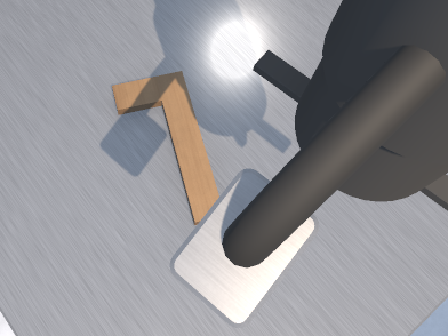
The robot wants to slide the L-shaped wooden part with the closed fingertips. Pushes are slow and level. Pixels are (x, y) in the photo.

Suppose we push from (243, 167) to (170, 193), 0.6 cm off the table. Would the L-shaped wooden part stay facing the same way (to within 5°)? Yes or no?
No
